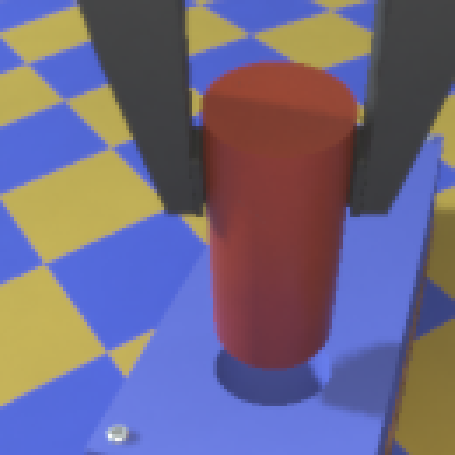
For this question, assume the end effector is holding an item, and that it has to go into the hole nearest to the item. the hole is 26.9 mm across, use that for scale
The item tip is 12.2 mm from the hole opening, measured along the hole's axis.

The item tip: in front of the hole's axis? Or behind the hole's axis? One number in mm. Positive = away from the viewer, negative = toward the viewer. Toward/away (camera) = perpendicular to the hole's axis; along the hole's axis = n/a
+1
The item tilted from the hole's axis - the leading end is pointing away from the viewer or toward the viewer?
away
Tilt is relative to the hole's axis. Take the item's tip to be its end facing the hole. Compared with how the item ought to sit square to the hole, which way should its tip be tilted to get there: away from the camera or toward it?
Toward it
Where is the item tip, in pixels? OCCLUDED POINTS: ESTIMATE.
(273, 320)
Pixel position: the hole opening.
(273, 365)
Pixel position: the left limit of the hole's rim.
(214, 364)
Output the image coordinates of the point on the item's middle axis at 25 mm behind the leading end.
(275, 244)
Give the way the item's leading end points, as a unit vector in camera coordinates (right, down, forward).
[0.00, 0.54, 0.84]
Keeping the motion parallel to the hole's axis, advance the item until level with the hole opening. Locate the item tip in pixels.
(272, 362)
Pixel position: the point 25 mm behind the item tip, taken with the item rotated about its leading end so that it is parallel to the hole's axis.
(274, 222)
